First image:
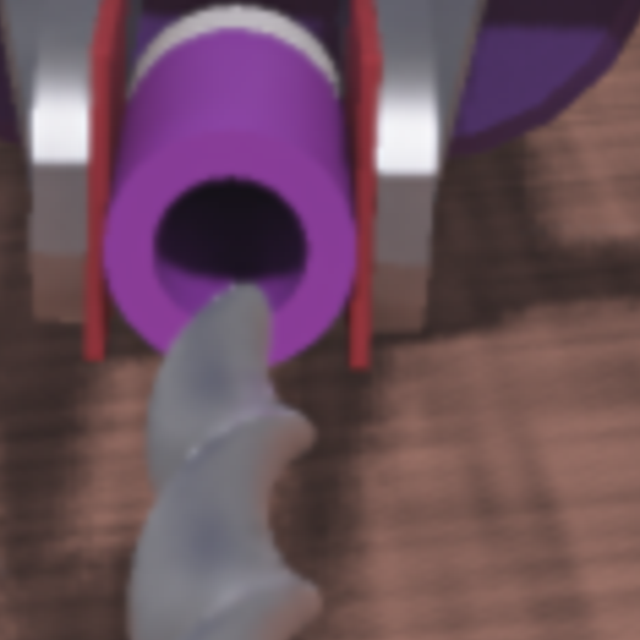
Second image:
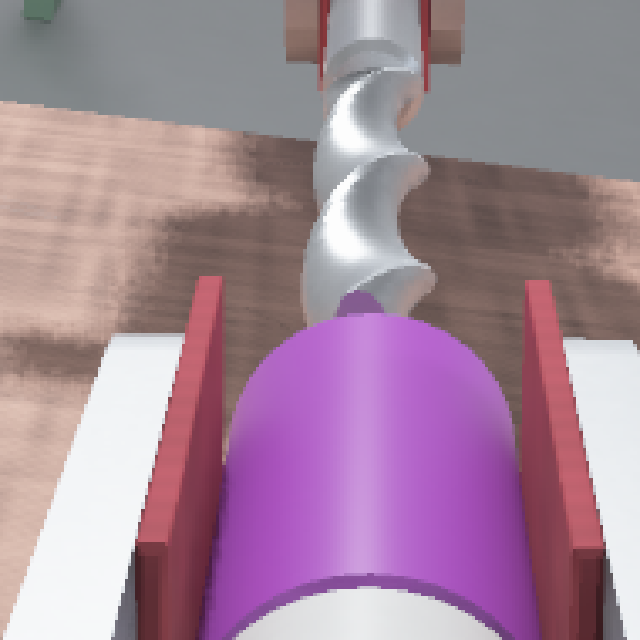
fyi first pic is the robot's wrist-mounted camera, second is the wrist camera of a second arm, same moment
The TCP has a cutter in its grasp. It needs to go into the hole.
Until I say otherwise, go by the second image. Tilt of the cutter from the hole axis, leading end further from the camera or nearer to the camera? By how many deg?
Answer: 0.0°

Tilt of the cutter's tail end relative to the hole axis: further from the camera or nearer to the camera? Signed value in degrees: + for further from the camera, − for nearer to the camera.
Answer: 0.0

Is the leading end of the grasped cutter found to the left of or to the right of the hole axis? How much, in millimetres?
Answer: left, 0.4 mm

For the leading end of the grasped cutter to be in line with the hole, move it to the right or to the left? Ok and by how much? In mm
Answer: right, 0.4 mm

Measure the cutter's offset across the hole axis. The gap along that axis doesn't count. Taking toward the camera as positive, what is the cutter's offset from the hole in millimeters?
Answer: -1.6 mm

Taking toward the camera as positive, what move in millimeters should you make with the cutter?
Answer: 1.6 mm
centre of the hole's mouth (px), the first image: (230, 251)
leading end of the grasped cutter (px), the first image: (232, 357)
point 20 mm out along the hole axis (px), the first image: (226, 353)
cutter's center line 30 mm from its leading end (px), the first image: (226, 550)
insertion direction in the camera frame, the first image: [0.01, -0.29, 0.96]
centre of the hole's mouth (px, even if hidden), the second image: (372, 448)
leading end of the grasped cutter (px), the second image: (367, 358)
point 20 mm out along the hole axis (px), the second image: (374, 307)
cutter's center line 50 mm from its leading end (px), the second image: (372, 119)
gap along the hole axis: 15.8 mm
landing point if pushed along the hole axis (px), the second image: (365, 475)
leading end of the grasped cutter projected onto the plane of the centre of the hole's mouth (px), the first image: (235, 276)
